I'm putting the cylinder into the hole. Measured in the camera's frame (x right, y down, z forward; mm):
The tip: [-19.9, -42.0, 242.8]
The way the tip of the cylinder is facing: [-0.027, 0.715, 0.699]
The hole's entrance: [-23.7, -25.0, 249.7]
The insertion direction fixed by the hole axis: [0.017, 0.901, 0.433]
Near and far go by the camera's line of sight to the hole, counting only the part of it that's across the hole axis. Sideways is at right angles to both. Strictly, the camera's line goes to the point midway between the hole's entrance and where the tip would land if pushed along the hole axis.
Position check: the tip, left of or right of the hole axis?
Right
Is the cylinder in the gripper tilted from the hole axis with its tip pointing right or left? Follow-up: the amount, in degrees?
Left, 1 degree
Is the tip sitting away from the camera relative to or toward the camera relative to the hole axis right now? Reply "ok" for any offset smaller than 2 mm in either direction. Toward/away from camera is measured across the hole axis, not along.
ok
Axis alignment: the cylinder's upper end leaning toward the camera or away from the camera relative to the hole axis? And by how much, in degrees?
Toward, 19 degrees
